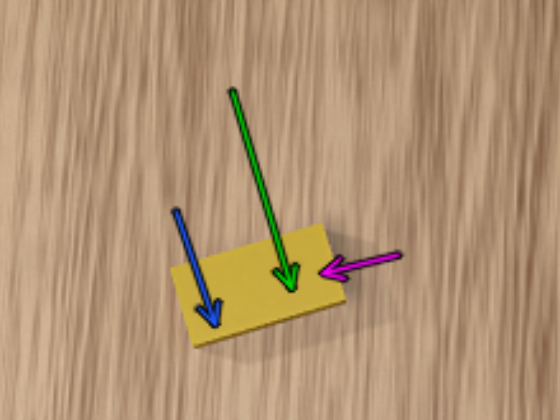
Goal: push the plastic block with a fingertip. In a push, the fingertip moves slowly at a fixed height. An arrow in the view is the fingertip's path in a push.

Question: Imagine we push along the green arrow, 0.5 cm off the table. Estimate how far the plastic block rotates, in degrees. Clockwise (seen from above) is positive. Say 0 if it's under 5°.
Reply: 26
